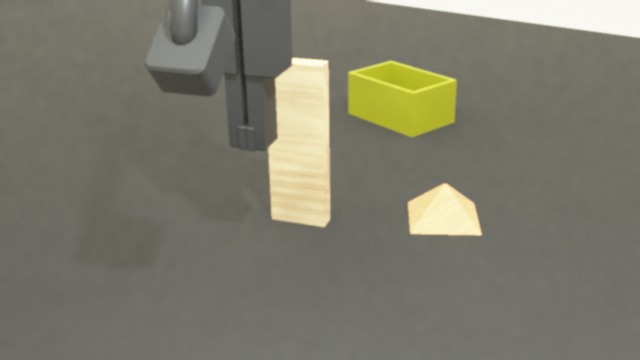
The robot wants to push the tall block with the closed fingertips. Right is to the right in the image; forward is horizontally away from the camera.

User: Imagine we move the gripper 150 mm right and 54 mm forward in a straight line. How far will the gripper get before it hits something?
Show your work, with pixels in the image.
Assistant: Path of the gripper's tip: (253, 144) to (466, 113)
Height above the table: 80 mm to 80 mm
After 52 mm, a finger hits the tall block at (304, 64).
Answer: About 52 mm
